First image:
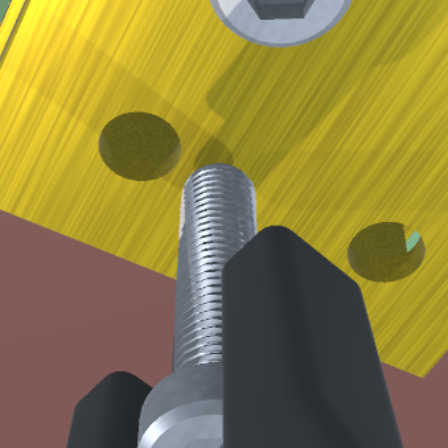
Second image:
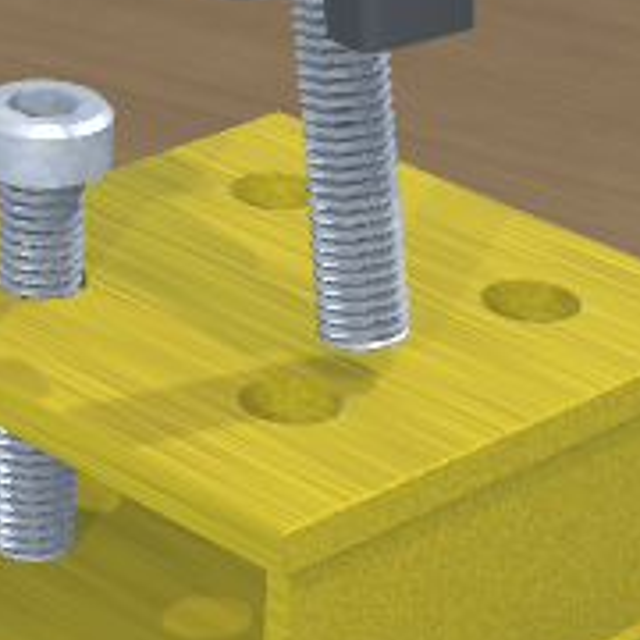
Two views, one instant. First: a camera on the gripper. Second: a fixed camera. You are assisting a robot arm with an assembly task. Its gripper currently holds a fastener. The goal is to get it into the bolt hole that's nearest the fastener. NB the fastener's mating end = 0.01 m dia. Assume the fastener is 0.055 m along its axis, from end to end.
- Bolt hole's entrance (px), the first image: x=139, y=147
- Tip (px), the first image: x=218, y=194
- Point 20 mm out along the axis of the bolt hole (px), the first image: x=128, y=239
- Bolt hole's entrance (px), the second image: x=290, y=401
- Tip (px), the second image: x=363, y=334
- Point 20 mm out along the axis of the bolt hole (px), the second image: x=300, y=227
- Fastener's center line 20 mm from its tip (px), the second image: x=350, y=158
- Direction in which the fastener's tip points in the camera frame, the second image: [0.12, 0.96, 0.27]
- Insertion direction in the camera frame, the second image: [0.01, 0.94, 0.34]
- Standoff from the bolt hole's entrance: 4.0 mm
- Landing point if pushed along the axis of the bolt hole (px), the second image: x=361, y=367
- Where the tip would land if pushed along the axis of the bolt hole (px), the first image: x=219, y=177

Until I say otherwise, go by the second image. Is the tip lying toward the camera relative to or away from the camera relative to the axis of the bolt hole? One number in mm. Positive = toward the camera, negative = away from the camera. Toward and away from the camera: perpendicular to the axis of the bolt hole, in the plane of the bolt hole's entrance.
-9.1

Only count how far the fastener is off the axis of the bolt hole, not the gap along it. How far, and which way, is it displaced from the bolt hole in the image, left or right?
7.2 mm right

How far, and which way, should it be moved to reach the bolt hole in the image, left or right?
7.2 mm left

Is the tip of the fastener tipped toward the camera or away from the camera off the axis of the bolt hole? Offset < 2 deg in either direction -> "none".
Toward

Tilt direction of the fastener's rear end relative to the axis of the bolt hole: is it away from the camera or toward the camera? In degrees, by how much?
Away, 3 deg
